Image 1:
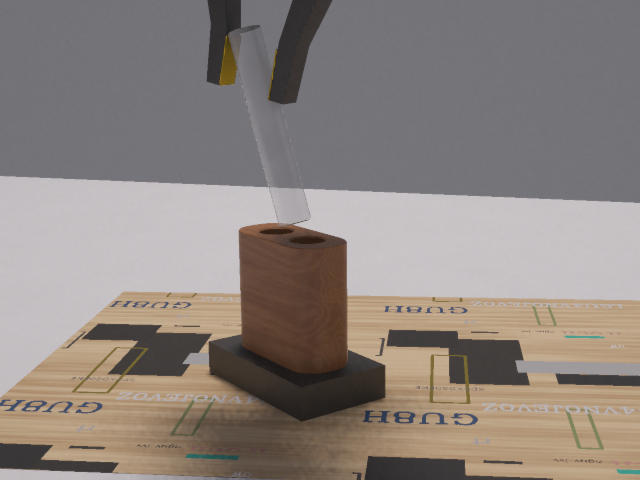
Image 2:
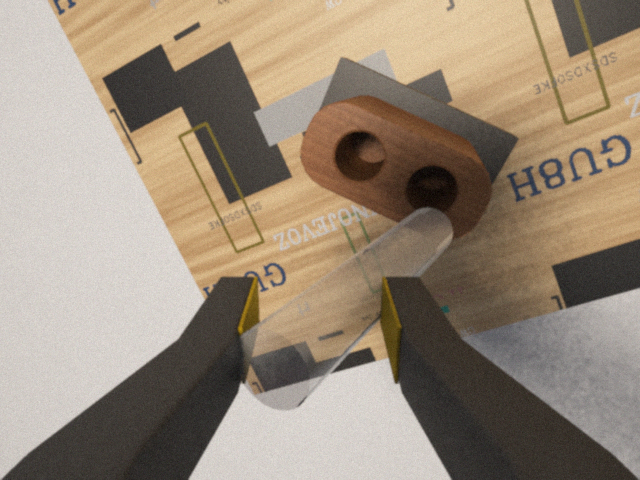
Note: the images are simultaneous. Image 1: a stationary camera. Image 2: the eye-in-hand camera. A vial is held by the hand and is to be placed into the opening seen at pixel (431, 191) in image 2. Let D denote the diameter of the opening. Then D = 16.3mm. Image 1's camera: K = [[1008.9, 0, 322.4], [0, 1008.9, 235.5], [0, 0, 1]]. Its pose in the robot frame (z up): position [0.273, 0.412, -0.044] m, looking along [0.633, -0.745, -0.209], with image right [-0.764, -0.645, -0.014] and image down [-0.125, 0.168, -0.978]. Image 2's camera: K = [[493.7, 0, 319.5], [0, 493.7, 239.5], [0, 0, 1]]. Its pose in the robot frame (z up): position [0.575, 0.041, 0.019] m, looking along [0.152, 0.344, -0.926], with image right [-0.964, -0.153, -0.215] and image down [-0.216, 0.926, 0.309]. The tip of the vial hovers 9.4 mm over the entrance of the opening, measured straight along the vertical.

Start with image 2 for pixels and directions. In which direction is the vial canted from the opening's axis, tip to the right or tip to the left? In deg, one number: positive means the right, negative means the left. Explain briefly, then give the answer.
Tip at (429, 230)
50 mm back along its center line: (364, 287)
If it were straight, that would be at (427, 297)
The difference has a component of 64.2 px to the left
At about 4.56 px/mm, that's 64.2 / 4.56 = 14.1 mm
Its rear end leans asin(14.1 / 50) = 16° that way, so its tip points to the right
So: 16
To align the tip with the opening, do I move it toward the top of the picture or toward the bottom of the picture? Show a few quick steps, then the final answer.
Tip at (429, 230), opening at (431, 191)
Gap along the axis ≈ 9.4 mm
Pushed straight in, it lands at (430, 221)
Its miss has a component of 30.7 px toward the bottom of the picture
Scale that way ≈ 2.99 px/mm
Offset = 30.7 / 2.99 = 10.3 mm
So: up
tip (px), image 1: (295, 223)
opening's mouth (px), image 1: (307, 239)
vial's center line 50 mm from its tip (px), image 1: (266, 113)
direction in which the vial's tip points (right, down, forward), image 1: [0.25, 0.97, 0.06]
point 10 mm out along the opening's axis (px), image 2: (431, 198)
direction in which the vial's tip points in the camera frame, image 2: [0.48, -0.28, 0.83]
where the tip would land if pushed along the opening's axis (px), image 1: (295, 244)
